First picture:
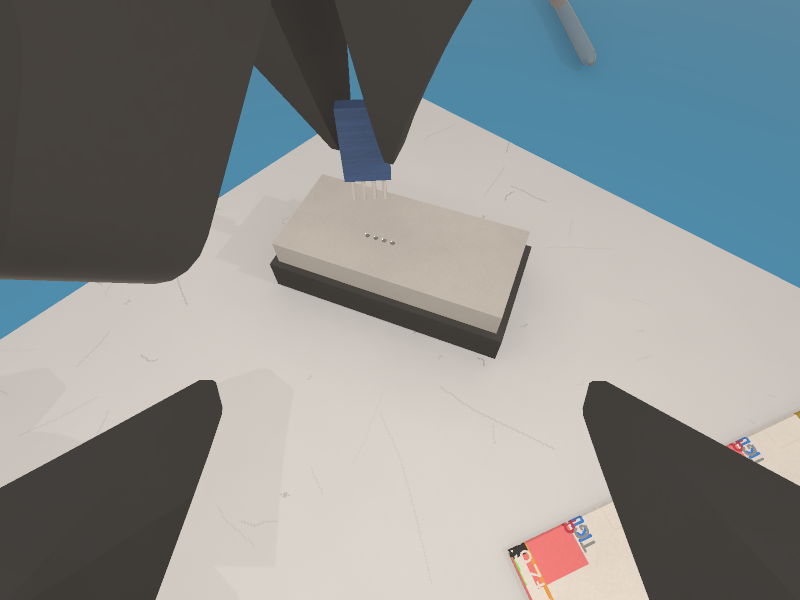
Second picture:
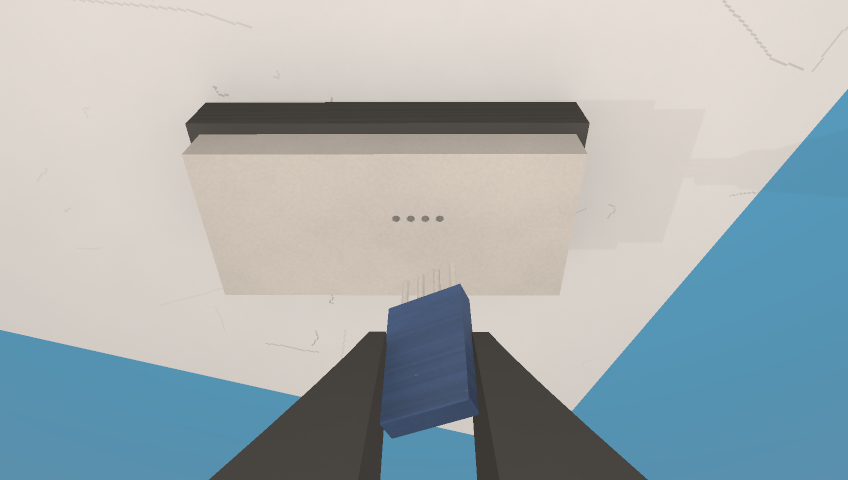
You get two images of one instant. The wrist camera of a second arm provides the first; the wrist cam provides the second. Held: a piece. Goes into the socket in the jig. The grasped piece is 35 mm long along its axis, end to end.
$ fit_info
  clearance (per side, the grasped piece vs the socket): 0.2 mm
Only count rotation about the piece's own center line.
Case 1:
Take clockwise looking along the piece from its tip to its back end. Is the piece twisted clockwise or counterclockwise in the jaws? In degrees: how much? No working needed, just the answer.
Clockwise, 25°
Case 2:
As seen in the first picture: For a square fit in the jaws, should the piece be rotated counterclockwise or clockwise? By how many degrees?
Clockwise, 25°
